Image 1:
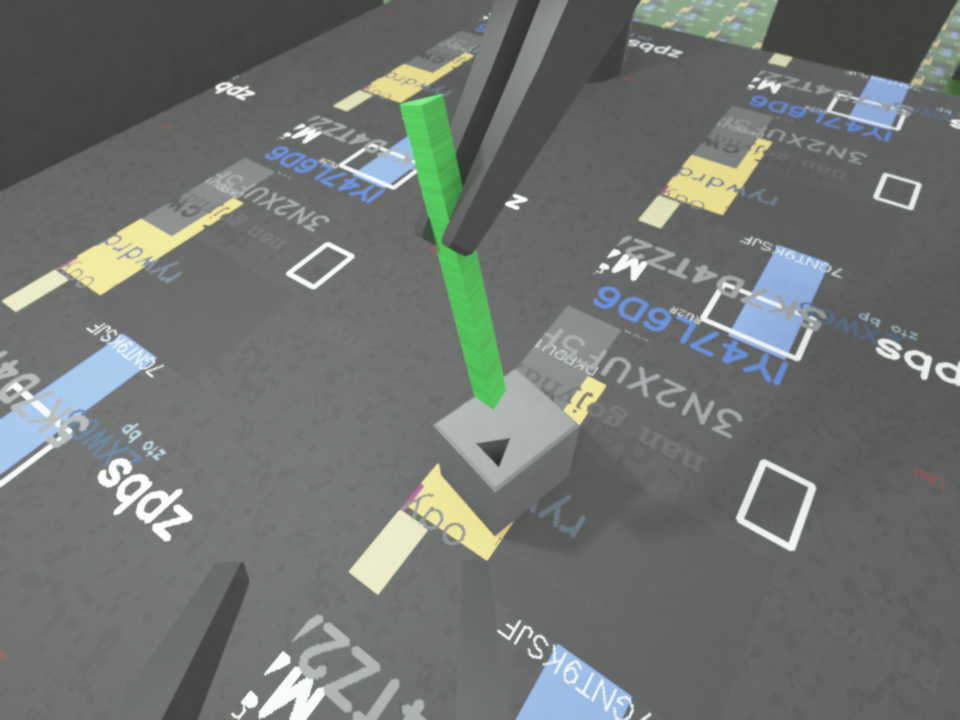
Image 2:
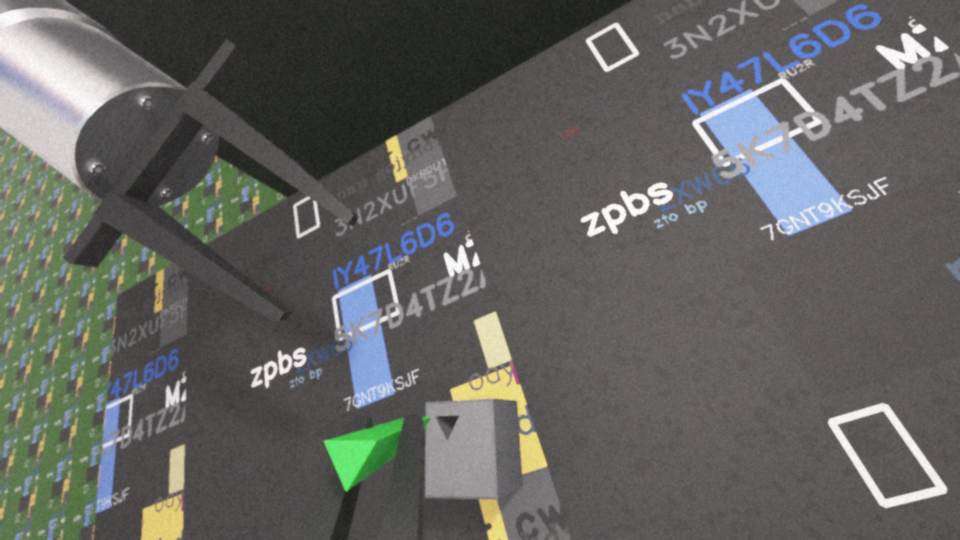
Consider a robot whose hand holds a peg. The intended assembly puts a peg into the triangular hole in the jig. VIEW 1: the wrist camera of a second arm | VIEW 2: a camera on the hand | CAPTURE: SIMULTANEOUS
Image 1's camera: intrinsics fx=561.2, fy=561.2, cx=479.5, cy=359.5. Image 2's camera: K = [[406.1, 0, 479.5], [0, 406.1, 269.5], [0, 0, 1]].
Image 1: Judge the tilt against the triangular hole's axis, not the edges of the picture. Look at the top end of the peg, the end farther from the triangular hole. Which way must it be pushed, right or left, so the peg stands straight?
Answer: Right
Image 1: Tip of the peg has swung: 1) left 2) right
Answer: 2
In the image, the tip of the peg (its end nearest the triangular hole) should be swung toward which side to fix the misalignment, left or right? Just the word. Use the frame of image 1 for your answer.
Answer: left
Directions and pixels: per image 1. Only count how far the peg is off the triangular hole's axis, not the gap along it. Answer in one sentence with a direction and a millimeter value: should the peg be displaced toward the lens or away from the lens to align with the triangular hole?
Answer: It should be displaced 1.0 mm toward the lens.
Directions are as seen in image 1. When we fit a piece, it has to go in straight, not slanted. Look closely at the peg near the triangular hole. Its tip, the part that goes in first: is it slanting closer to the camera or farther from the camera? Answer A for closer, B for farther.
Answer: A
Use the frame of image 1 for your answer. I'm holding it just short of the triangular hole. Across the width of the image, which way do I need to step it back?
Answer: To the right.
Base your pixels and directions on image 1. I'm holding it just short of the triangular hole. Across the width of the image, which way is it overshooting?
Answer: To the left.
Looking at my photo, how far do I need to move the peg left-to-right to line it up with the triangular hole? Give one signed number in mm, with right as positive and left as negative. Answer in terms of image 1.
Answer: +1.4 mm
